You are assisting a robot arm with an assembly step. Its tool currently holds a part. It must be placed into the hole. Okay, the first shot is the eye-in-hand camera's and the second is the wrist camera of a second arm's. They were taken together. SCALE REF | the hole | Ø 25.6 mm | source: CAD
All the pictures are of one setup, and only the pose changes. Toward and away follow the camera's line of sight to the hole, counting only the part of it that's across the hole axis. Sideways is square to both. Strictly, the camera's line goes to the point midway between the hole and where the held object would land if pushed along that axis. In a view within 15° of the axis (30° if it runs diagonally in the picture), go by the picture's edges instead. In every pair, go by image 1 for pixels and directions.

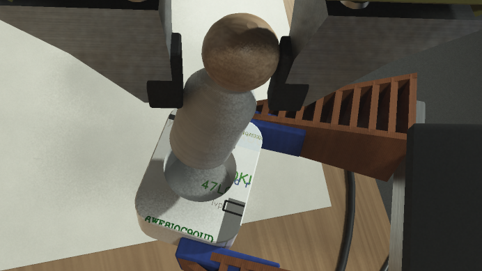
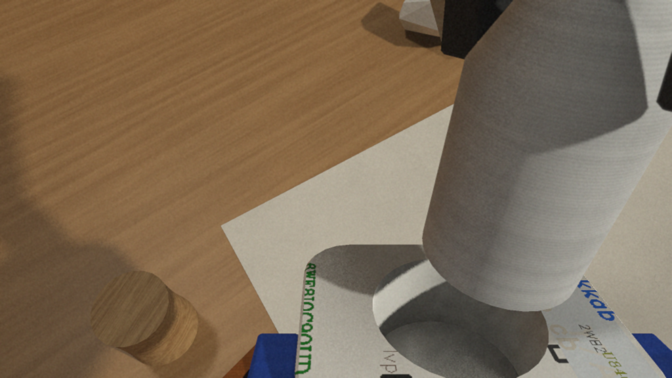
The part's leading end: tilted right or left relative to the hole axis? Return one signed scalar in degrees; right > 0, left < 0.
-8
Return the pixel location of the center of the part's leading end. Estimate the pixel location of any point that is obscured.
(201, 141)
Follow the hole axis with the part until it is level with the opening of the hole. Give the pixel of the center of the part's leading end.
(199, 153)
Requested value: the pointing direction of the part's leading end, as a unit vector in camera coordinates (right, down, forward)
[-0.25, 0.53, 0.81]
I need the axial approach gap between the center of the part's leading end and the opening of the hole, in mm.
9 mm

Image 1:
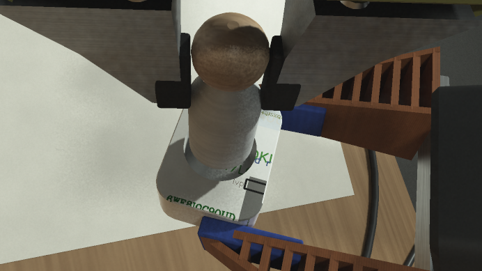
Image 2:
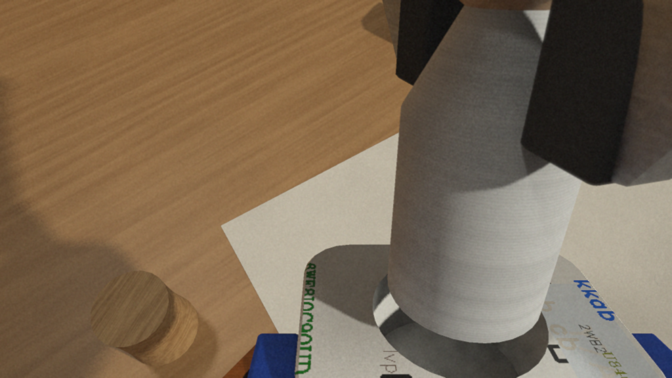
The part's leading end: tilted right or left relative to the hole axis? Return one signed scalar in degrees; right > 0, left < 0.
0
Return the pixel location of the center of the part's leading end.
(220, 140)
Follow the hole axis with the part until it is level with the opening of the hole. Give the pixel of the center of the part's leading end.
(220, 146)
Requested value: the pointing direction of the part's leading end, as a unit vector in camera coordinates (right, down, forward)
[-0.05, 0.53, 0.85]
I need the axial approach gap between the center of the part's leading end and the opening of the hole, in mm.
4 mm

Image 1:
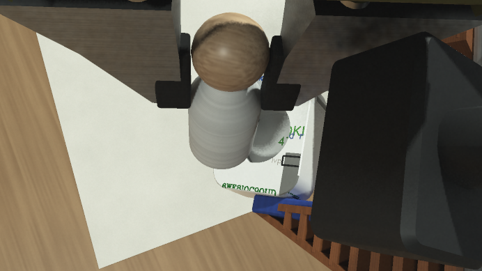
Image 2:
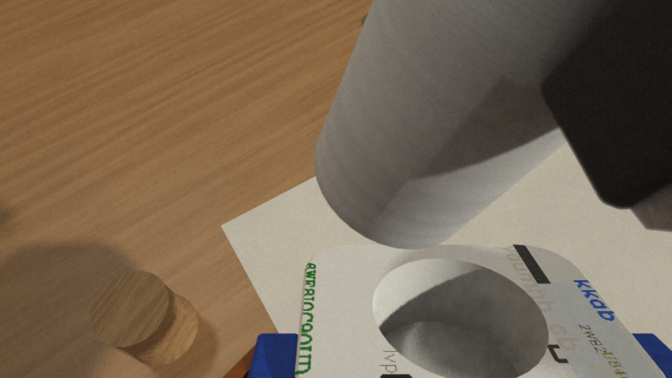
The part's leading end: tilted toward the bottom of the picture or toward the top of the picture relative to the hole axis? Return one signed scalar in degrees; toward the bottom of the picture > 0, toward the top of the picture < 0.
27
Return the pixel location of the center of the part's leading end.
(220, 140)
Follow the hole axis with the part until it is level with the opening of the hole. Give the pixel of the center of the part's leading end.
(250, 157)
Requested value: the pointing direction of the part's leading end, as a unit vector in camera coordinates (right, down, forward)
[-0.05, 0.53, 0.85]
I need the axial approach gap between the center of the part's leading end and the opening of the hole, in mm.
22 mm

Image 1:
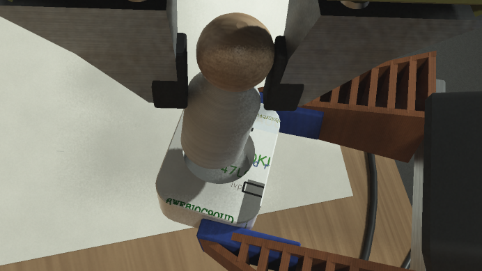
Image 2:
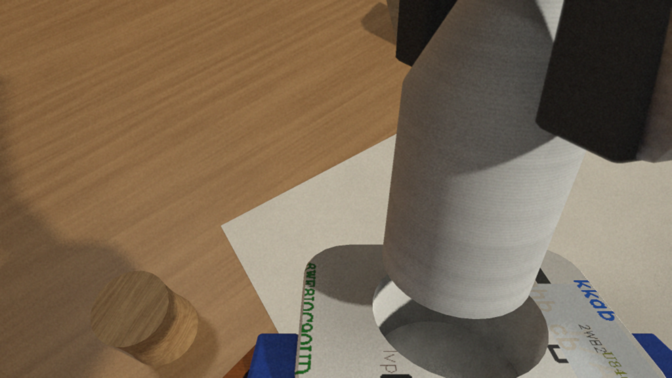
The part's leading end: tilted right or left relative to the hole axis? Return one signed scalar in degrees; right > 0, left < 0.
-5
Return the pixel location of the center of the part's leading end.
(212, 140)
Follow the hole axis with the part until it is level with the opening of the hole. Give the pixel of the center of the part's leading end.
(211, 149)
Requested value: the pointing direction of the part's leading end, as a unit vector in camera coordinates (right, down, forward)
[-0.13, 0.53, 0.84]
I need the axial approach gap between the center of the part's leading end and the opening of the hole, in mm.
7 mm

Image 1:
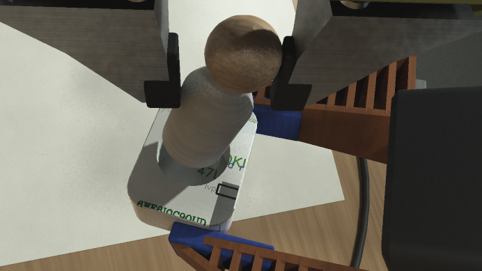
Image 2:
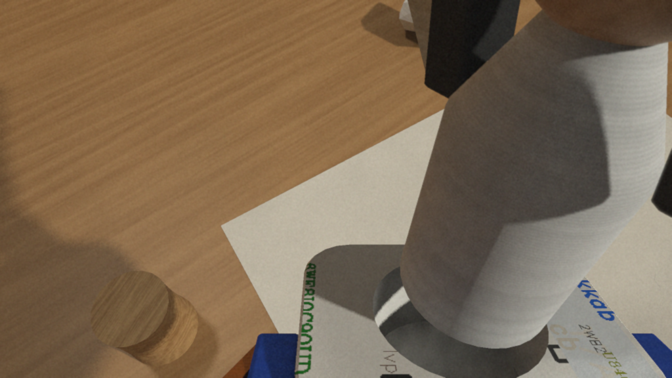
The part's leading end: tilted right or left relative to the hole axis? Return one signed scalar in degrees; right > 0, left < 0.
-16
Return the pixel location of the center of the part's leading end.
(193, 139)
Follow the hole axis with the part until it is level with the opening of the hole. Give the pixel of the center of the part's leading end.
(193, 146)
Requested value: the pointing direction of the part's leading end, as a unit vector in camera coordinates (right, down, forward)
[-0.31, 0.51, 0.80]
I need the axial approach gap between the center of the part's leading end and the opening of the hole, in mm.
5 mm

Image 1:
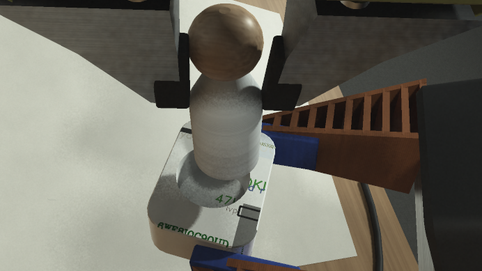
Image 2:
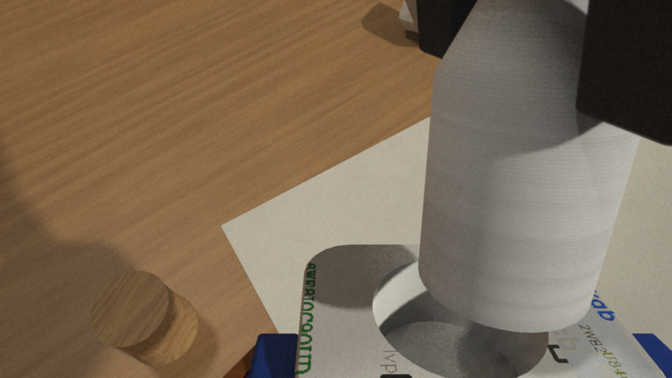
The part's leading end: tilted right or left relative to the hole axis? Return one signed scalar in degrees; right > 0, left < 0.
4
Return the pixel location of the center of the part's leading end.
(226, 153)
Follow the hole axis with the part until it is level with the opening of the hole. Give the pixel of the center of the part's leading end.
(225, 168)
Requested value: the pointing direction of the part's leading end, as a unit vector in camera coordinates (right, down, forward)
[0.02, 0.67, 0.74]
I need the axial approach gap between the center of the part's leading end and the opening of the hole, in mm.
9 mm
